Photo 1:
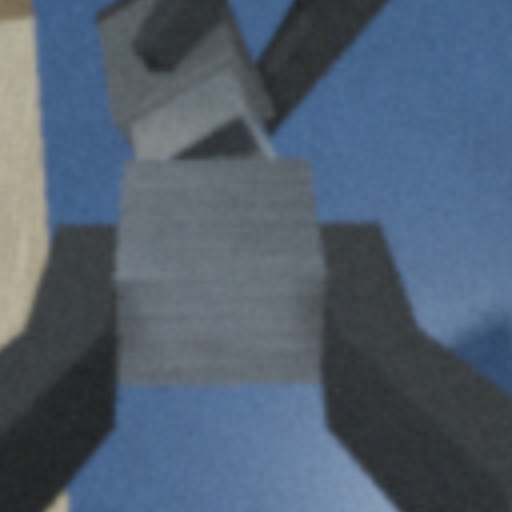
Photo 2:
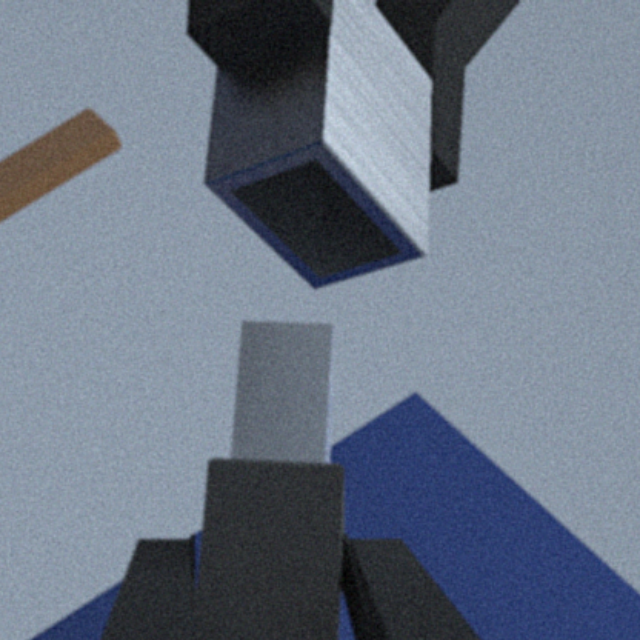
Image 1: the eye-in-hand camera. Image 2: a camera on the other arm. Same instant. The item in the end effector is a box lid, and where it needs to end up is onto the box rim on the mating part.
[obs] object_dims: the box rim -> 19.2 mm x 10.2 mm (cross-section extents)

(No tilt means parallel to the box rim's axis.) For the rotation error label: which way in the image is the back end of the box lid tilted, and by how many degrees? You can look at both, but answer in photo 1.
Left, 7°

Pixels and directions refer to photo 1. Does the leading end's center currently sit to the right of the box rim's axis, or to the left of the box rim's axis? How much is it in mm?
0.7 mm left

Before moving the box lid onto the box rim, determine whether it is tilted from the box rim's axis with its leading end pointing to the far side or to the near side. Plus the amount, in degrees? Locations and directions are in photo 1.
2° to the near side

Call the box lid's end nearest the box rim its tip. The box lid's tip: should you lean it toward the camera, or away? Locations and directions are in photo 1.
away

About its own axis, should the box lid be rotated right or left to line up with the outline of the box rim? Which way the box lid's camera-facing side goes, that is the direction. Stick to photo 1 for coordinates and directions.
Left

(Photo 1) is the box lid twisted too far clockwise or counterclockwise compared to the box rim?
clockwise

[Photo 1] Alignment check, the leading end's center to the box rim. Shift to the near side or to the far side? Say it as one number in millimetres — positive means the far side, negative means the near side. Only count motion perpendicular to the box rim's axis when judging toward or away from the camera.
2.2

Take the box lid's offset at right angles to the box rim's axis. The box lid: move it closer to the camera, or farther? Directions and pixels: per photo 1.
Farther
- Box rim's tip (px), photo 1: (208, 165)
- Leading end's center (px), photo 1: (216, 208)
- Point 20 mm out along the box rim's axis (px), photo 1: (226, 227)
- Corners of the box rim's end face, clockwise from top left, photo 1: (138, 171), (245, 108), (277, 158), (172, 219)
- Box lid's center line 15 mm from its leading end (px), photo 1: (218, 269)
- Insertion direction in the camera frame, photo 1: [-0.10, -0.49, 0.87]
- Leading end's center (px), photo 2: (318, 222)
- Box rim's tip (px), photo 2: (290, 355)
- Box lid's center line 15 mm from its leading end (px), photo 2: (324, 126)
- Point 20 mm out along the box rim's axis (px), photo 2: (300, 206)
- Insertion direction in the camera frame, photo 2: [-0.09, 0.95, -0.31]
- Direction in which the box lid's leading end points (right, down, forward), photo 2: [-0.10, 0.90, -0.44]
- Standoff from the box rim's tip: 17.8 mm
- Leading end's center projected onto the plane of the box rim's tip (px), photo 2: (309, 356)
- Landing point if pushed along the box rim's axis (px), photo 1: (201, 153)
